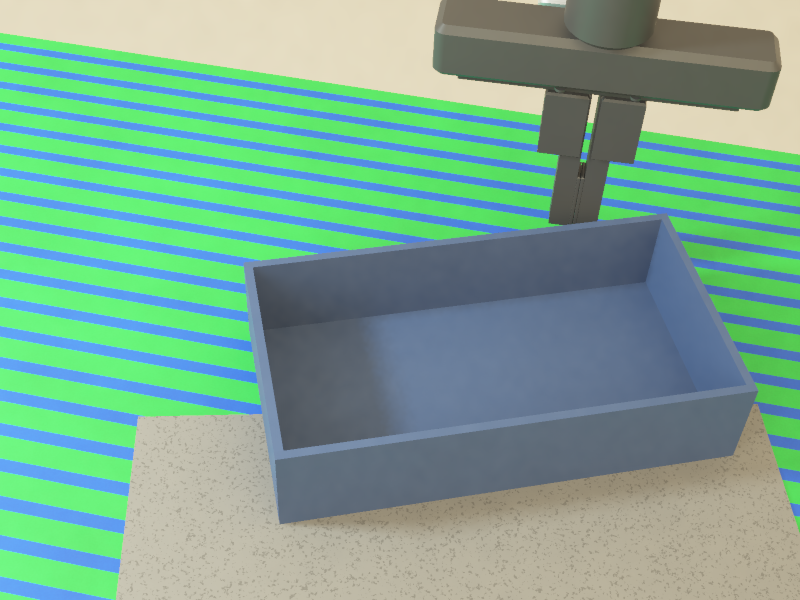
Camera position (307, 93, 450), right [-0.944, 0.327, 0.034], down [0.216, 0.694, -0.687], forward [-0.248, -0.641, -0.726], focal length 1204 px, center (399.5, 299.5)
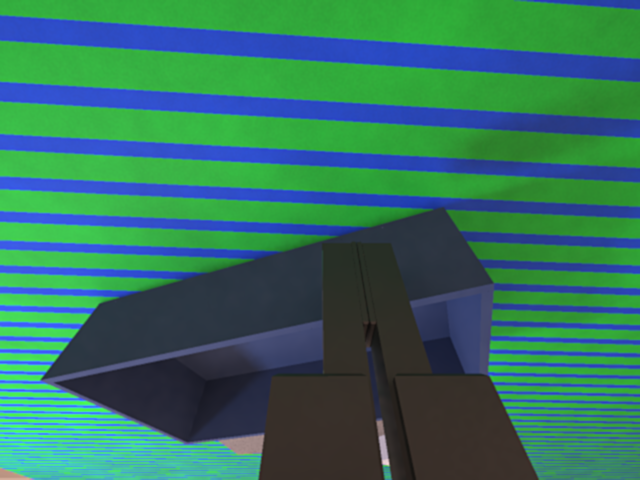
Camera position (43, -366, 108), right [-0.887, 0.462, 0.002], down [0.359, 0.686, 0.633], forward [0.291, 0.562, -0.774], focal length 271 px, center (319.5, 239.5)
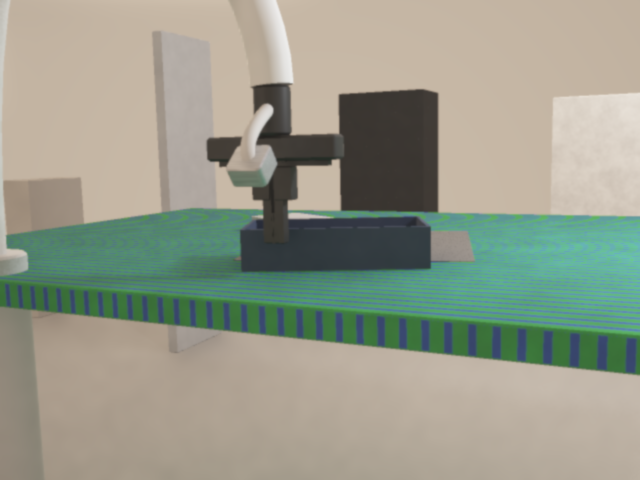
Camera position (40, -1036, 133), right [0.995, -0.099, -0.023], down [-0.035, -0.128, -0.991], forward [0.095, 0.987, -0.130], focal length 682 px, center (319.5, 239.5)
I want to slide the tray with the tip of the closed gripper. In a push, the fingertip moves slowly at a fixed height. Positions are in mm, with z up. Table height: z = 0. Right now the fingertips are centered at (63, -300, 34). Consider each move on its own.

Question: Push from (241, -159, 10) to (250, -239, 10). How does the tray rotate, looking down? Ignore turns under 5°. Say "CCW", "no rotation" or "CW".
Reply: CW

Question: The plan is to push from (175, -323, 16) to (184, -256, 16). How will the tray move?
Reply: It slides, and turns counterclockwise by about 20° (seen from above).

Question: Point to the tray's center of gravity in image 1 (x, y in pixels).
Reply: (484, 369)

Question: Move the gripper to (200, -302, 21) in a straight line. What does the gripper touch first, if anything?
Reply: The tray

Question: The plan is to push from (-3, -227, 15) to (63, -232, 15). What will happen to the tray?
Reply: It slides along with almost no turn.

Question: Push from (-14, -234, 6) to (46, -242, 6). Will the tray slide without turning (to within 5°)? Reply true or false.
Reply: true

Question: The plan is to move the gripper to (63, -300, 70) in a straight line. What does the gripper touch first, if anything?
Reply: Nothing
